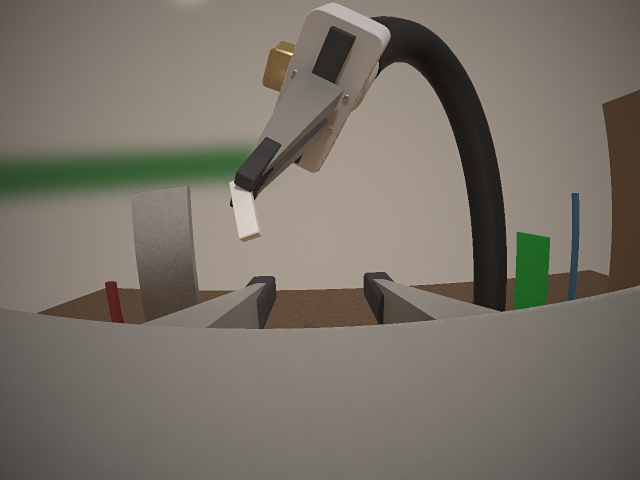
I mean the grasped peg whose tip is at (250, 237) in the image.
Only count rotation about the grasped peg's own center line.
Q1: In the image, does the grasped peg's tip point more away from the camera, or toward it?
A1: toward
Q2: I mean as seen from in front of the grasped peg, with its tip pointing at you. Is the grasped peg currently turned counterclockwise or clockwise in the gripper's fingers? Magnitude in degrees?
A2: counterclockwise, 30°
